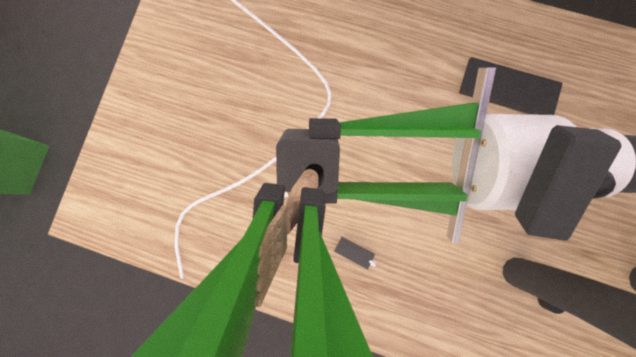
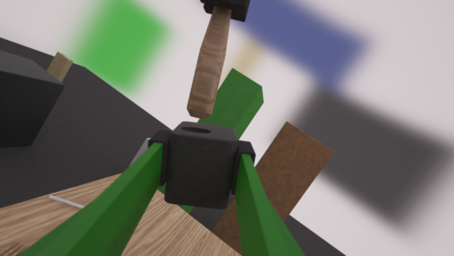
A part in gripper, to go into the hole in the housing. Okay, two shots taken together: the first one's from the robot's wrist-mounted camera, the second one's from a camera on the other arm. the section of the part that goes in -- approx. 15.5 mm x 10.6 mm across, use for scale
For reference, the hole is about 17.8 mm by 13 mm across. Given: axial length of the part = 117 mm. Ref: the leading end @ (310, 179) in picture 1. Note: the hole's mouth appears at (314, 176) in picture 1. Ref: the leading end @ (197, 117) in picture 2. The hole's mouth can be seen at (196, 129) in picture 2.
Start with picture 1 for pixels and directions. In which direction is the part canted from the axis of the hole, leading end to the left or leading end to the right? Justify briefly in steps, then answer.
Leading end at (310, 179)
50 mm back along its center line: (297, 204)
If it were straight, that would be at (307, 214)
The difference has a component of 11.3 px to the left
At about 2.01 px/mm, that's 11.3 / 2.01 = 5.6 mm
Its tail end leans asin(5.6 / 50) = 6° that way, so its leading end points to the right
Final answer: right
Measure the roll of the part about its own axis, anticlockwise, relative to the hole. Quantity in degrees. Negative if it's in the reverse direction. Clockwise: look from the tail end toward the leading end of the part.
0
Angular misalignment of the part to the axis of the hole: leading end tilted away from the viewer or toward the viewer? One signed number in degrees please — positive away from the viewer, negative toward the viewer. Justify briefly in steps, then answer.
Leading end at (310, 179)
50 mm back along its center line: (297, 204)
If it were straight, that would be at (307, 214)
The difference has a component of 8.6 px toward the viewer
At about 1.82 px/mm, that's 8.6 / 1.82 = 4.7 mm
Its tail end leans asin(4.7 / 50) = 5° that way, so its leading end points away from the viewer
Final answer: 5
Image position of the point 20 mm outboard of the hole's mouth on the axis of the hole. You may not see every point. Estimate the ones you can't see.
(313, 186)
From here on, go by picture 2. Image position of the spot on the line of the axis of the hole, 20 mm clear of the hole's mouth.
(200, 96)
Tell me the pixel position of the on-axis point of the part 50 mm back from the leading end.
(217, 34)
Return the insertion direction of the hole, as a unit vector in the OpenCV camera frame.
[-0.14, 0.97, 0.18]
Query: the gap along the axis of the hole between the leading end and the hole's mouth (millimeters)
6.9 mm
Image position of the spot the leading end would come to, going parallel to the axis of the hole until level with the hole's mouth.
(196, 129)
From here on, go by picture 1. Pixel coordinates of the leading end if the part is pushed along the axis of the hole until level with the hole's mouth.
(310, 176)
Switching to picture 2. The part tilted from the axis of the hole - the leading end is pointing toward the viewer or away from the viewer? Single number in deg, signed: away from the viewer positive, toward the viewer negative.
-6
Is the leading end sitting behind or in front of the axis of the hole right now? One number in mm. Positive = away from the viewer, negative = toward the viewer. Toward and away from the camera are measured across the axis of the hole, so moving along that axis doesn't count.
2.3
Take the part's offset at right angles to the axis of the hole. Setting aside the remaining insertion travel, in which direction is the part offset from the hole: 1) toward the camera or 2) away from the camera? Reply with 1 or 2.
2
